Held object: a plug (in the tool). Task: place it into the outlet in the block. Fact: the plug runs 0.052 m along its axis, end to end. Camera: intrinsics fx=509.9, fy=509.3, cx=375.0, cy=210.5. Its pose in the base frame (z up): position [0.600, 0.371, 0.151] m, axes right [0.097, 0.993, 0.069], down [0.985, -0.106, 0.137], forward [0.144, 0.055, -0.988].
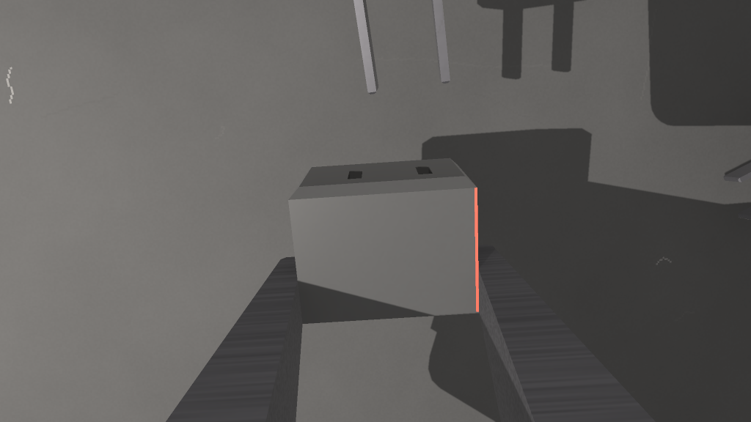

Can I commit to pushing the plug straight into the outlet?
No. Swing the plug's back end 5° right and 5° away from the camera, pivoting on its tip. Turn it 4° counterclockwise, as seen from its back end. Move the plug 4 mm left. Then guide it straight in.

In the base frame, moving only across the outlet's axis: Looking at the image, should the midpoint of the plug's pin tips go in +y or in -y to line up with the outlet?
-y

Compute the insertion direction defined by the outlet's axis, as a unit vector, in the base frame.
[0.99, -0.02, -0.13]
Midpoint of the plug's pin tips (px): (409, 86)
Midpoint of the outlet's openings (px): (389, 172)
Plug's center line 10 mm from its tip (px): (401, 27)
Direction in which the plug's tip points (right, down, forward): [0.15, 0.93, 0.34]
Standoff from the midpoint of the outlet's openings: 15 mm
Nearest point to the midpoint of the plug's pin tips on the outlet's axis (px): (384, 88)
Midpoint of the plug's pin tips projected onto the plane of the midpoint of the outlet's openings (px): (413, 170)
